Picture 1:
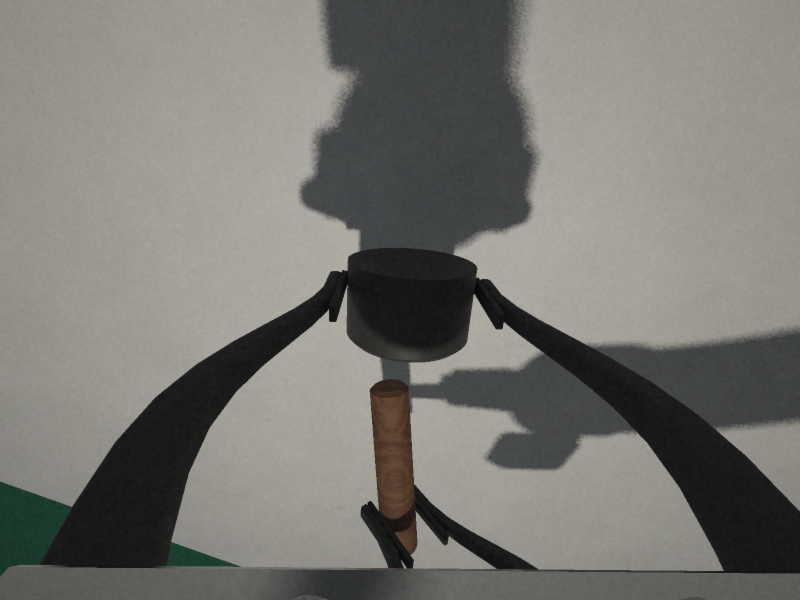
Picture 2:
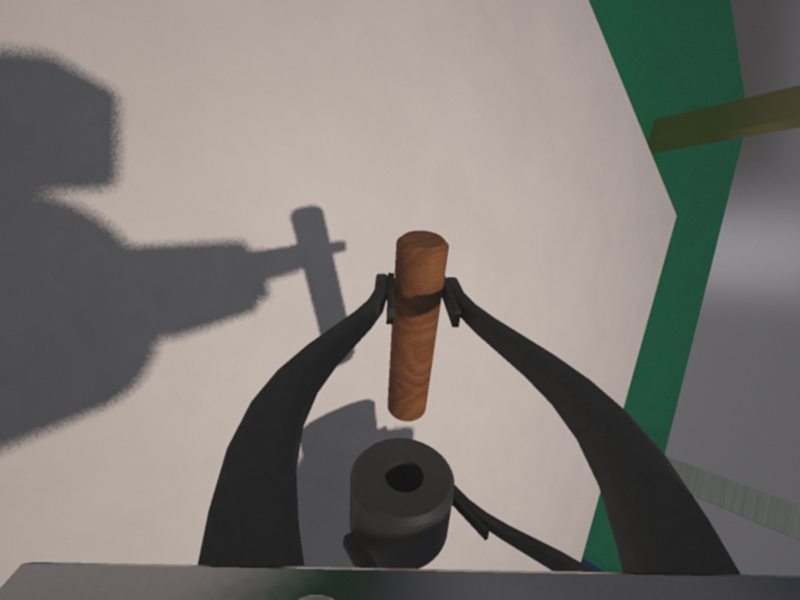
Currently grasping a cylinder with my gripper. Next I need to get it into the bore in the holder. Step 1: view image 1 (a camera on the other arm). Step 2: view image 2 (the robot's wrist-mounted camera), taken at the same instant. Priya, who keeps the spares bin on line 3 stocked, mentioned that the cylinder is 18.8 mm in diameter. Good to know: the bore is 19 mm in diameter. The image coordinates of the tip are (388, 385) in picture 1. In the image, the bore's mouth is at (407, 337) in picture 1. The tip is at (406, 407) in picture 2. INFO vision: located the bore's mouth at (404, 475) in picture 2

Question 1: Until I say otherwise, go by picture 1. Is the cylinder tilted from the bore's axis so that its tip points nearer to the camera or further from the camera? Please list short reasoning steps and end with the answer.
Tip at (388, 385)
50 mm back along its center line: (395, 478)
If it were straight, that would be at (383, 467)
The difference has a component of 11.9 px nearer to the camera
At about 1.54 px/mm, that's 11.9 / 1.54 = 7.7 mm
Its rear end leans asin(7.7 / 50) = 9° that way, so its tip points further from the camera
Final answer: Further
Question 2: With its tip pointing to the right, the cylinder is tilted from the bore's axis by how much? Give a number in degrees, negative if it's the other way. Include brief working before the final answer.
Tip at (388, 385)
50 mm back along its center line: (395, 478)
If it were straight, that would be at (383, 467)
The difference has a component of 12.2 px to the right
At about 1.95 px/mm, that's 12.2 / 1.95 = 6.3 mm
Its rear end leans asin(6.3 / 50) = 7° that way, so its tip points to the left
Final answer: -7
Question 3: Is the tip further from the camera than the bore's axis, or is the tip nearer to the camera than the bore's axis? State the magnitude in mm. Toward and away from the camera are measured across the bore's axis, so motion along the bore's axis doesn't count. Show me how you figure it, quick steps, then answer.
Picture 1: tip at (388, 385), bore at (407, 337)
Picture 2: tip at (406, 407), bore at (404, 475)
Let g be the gap along the axis, d the offset away from picture 1's camera, and s the offset to the right in picture 1
s ≈ -6.7 mm
In picture 1 it looks 23.7 mm out along the axis: 0.9 g - 0.43 d - 0.01 s = 23.7
In picture 2 it looks 29.4 mm out along the axis: 0.67 g + 0.54 d - 0.51 s = 29.4
Solving: g = 30.9 mm, d = 9.8 mm
Final answer: 9.8 mm further
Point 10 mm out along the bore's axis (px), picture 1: (405, 357)
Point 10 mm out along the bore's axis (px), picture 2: (405, 459)
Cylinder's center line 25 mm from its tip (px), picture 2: (410, 370)
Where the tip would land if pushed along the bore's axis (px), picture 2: (402, 456)
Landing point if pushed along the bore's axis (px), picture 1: (392, 326)
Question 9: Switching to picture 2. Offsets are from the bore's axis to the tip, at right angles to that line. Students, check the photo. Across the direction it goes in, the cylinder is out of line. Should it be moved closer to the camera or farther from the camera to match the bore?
Closer
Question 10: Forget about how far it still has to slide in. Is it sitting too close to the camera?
No
